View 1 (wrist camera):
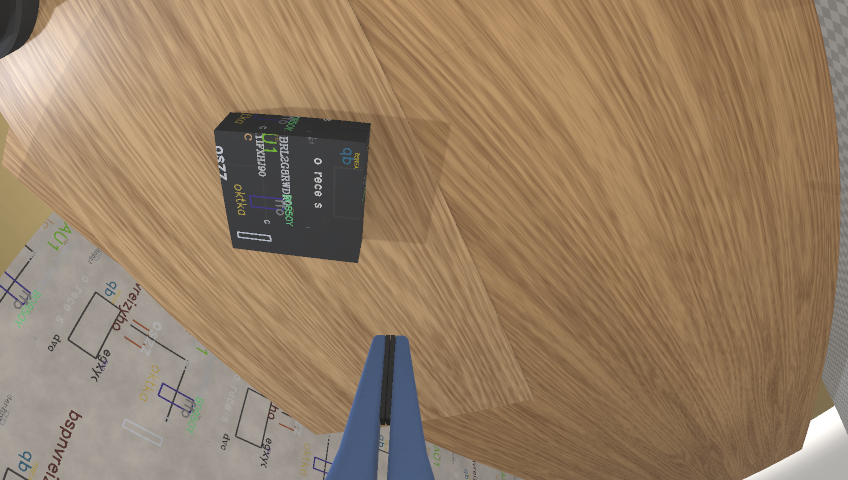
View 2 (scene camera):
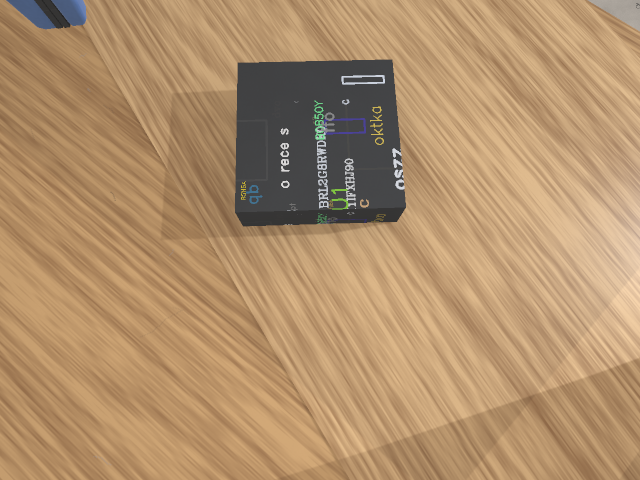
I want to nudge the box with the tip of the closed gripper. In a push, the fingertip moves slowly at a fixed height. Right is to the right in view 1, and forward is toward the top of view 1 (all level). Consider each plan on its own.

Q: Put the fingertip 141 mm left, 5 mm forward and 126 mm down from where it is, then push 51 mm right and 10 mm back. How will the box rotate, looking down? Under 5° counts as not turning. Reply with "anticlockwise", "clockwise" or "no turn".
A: clockwise

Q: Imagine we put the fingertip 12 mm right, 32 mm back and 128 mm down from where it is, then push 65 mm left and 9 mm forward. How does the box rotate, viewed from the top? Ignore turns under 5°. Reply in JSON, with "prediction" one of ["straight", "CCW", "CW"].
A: {"prediction": "straight"}

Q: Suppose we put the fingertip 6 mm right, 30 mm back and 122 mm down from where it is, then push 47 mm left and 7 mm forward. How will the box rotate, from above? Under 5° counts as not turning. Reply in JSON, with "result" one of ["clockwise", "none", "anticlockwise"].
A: {"result": "none"}

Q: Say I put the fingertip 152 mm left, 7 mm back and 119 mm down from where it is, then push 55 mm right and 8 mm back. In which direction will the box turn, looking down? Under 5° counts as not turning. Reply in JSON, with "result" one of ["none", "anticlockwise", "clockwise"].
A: {"result": "none"}

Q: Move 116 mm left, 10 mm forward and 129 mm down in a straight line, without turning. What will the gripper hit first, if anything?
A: The box

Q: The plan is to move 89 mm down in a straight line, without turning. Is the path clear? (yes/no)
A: yes

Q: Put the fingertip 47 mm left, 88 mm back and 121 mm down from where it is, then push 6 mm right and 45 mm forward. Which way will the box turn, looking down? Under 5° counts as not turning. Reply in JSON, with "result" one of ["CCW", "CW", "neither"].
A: {"result": "CCW"}

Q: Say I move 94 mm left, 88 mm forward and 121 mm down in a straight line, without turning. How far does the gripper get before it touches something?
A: All the way

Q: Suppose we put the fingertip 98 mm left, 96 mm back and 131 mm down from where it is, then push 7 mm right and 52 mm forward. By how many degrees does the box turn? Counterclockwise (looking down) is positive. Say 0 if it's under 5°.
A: -7

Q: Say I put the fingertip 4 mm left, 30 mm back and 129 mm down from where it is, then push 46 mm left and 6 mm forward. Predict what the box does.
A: It slides along with almost no turn.

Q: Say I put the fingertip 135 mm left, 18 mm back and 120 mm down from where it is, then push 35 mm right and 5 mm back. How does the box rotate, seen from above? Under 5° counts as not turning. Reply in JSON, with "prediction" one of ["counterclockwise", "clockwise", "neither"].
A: {"prediction": "neither"}

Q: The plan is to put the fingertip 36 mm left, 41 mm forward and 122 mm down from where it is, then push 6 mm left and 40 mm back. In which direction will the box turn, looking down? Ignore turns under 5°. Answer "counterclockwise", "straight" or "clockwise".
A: clockwise

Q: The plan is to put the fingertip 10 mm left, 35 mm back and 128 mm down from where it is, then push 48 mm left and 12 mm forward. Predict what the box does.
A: It slides along with almost no turn.
